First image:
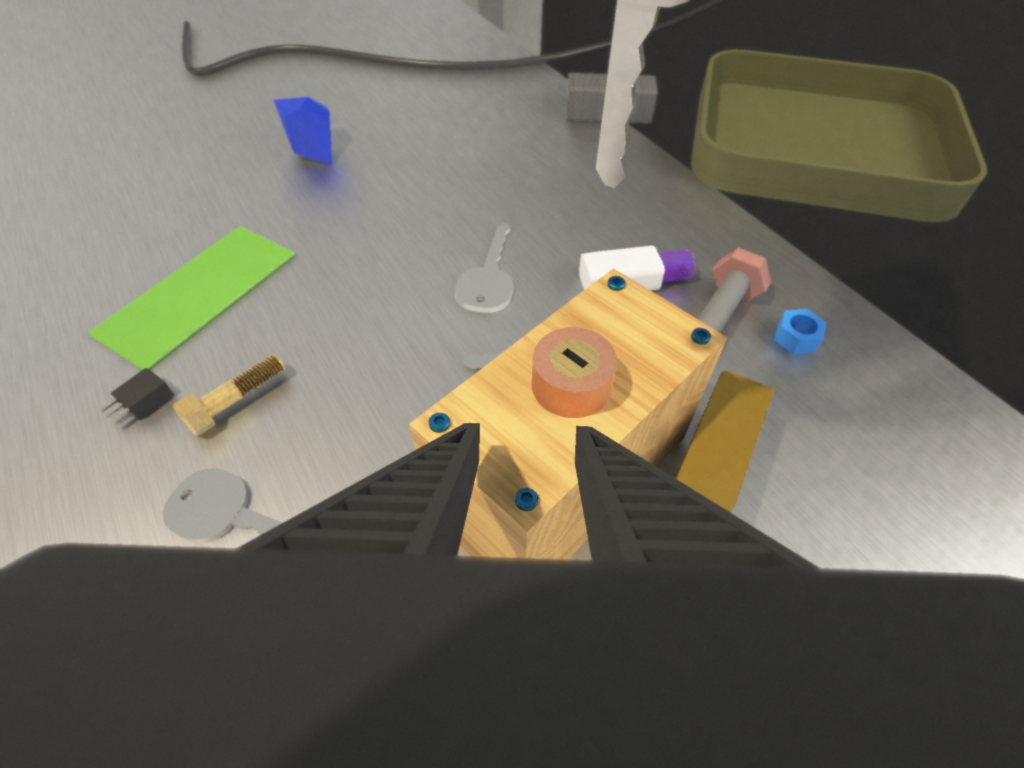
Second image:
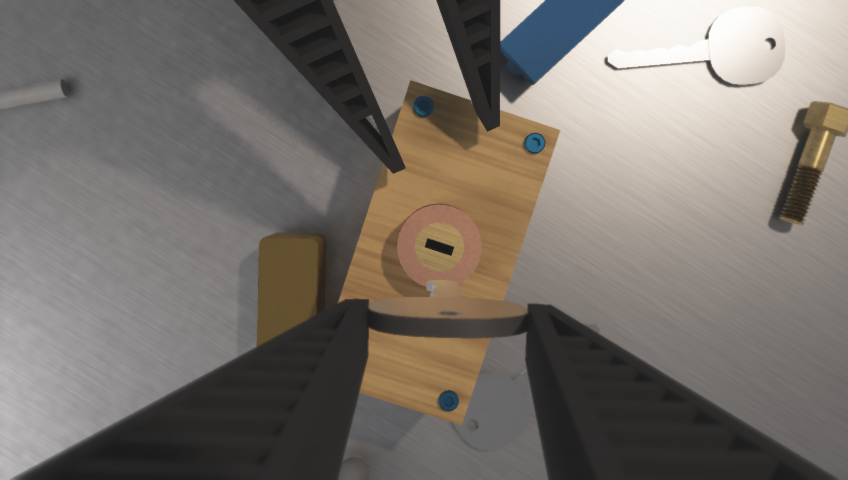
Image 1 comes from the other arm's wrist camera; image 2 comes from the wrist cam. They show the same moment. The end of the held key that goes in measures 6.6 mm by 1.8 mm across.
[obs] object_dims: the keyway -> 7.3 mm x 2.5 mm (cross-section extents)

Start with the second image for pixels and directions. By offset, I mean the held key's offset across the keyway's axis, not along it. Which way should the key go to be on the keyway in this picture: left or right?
right
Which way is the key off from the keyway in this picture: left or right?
left
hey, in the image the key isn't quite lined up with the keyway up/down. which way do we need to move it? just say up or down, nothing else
up
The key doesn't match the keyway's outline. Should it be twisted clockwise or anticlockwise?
clockwise
